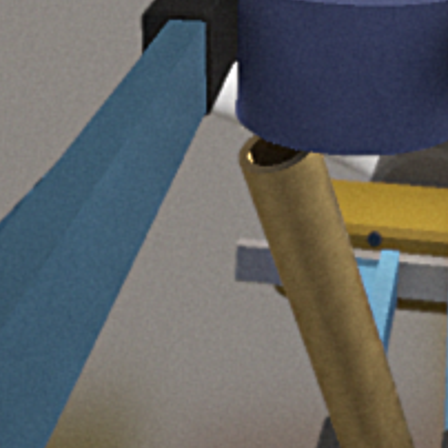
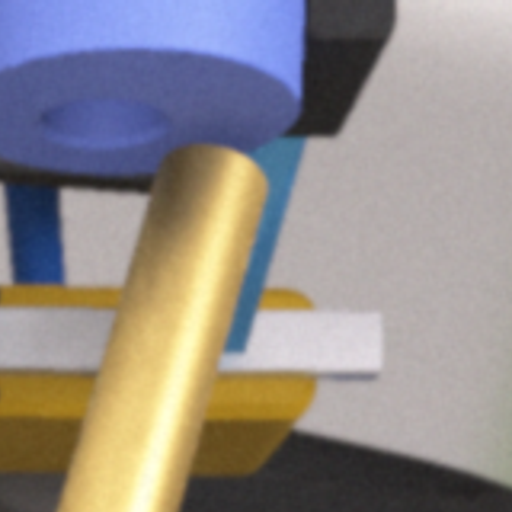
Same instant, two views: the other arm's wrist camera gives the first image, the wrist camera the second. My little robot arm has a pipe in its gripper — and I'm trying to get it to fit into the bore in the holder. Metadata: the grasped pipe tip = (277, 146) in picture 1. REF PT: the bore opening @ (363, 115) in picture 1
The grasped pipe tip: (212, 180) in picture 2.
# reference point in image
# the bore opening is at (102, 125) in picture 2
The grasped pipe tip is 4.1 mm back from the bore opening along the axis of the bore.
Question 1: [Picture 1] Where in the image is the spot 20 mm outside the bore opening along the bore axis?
(358, 232)
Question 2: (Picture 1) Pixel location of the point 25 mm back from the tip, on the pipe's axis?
(318, 268)
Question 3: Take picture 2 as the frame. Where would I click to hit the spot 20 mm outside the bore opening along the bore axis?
(98, 314)
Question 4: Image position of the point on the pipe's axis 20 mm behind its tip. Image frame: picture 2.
(166, 341)
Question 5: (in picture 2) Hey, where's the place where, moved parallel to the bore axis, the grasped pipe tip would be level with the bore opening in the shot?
(213, 142)
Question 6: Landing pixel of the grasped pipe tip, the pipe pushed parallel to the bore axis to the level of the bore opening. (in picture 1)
(278, 121)
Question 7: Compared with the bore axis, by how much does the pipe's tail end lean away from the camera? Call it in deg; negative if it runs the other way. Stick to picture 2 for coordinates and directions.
-16
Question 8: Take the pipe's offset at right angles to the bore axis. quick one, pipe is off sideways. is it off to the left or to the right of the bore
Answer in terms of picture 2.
to the right
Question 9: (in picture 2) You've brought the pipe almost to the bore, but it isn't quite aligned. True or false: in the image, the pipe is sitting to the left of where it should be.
False
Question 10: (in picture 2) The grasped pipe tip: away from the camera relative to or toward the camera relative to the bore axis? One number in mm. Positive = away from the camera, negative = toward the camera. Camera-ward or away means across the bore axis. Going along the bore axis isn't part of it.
6.4
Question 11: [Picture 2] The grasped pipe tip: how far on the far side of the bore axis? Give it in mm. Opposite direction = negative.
6.4
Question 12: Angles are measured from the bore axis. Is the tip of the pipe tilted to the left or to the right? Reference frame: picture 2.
The tip is tilted to the right.
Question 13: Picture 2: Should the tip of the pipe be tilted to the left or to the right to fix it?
The tip should be tilted to the left.
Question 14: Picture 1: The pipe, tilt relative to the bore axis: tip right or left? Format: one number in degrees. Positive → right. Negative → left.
-17
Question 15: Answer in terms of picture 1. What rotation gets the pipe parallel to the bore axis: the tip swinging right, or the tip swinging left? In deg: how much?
17° right
